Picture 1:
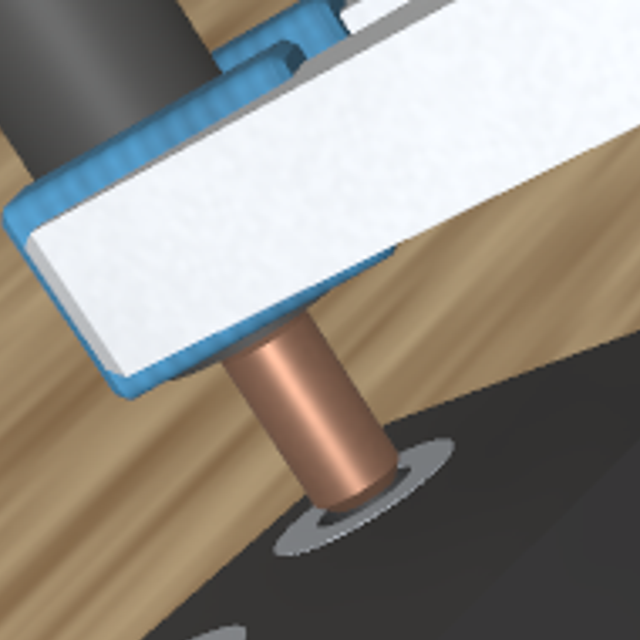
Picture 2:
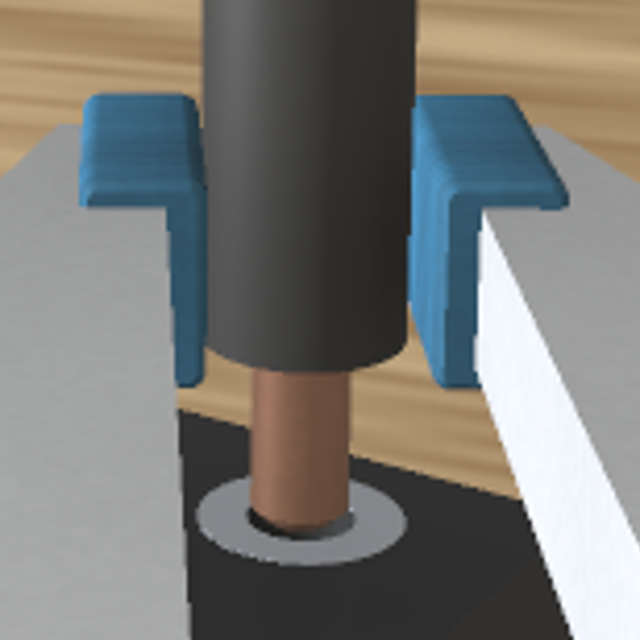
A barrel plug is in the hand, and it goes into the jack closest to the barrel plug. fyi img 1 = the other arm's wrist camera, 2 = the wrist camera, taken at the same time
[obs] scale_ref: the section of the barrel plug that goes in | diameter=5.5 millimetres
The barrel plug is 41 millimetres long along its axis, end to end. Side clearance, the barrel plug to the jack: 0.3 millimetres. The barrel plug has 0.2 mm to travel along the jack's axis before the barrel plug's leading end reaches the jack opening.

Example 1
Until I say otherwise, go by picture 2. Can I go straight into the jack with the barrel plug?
Yes. It's lined up and straight, so push it straight in.

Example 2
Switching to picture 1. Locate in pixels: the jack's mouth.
(364, 497)

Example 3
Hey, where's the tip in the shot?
(365, 493)

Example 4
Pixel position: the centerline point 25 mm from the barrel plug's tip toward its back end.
(107, 94)

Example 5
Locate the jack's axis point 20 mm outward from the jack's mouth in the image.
(159, 182)

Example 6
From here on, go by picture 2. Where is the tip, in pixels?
(298, 516)

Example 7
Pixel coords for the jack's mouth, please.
(300, 517)

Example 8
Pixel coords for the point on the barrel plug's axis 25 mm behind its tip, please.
(307, 91)

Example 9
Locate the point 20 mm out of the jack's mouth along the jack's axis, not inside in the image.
(308, 180)

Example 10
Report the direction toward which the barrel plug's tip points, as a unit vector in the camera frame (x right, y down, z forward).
[0.01, 0.97, 0.25]

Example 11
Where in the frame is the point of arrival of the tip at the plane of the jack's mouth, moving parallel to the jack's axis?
(298, 518)

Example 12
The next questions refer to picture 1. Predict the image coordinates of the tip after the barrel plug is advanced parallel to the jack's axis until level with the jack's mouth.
(367, 496)
